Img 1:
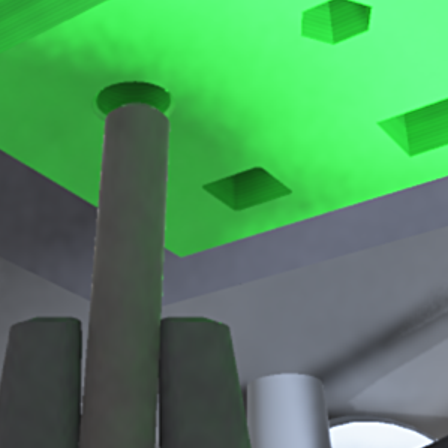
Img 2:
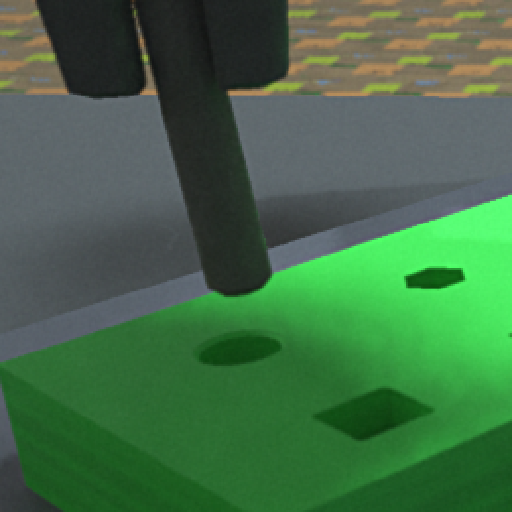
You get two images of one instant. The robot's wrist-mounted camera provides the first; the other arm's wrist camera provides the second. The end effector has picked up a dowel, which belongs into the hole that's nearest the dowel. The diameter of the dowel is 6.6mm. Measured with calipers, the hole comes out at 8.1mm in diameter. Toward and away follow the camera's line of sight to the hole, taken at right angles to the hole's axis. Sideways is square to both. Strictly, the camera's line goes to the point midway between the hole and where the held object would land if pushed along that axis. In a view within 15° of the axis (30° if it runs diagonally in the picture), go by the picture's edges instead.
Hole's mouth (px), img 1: [133, 105]
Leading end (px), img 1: [137, 115]
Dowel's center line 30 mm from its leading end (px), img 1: [119, 400]
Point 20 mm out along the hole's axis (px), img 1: [134, 274]
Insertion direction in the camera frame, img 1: [0.00, -0.89, 0.46]
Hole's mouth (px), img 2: [239, 347]
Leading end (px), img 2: [242, 288]
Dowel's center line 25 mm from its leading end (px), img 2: [184, 57]
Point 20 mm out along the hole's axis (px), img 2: [205, 163]
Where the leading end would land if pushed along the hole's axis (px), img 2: [249, 327]
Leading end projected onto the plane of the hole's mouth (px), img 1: [137, 78]
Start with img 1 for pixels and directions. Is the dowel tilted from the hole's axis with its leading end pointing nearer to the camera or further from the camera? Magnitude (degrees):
0°
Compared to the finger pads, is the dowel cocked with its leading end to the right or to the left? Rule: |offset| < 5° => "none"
none
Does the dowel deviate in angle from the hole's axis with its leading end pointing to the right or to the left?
Right
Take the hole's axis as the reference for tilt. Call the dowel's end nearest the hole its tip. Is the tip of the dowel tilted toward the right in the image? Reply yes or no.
yes
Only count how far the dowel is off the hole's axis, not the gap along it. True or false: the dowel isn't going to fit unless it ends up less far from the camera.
False
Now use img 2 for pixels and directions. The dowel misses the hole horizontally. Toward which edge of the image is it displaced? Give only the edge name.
right
